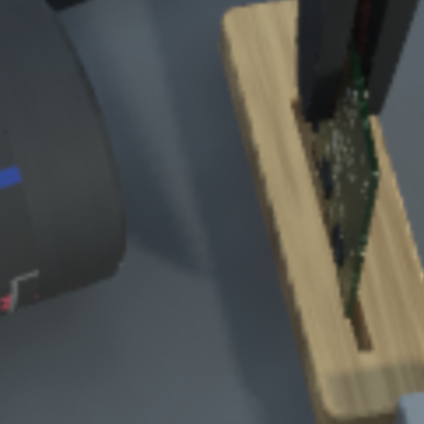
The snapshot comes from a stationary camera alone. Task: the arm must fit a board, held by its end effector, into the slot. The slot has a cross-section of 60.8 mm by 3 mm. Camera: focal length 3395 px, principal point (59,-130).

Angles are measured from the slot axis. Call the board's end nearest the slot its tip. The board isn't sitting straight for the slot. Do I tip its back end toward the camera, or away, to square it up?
Away
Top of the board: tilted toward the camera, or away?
Toward
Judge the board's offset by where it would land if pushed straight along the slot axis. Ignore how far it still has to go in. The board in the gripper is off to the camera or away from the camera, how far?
Away from the camera, 2 mm.
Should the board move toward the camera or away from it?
toward
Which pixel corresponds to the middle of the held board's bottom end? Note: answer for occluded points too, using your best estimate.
(323,176)
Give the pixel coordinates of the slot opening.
(330,220)
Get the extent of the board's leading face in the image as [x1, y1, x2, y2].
[295, 44, 352, 314]
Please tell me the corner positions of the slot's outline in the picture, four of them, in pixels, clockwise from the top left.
(288,98), (303,96), (373,350), (358,353)
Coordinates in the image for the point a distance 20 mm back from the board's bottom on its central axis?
(330,131)
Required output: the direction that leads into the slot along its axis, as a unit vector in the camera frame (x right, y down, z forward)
[-0.01, 0.65, 0.76]
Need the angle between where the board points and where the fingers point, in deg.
8 deg
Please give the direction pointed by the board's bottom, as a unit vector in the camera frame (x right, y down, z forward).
[0.00, 0.50, 0.86]
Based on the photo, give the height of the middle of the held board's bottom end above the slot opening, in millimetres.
11 mm
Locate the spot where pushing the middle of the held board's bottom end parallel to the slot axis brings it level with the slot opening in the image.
(319,210)
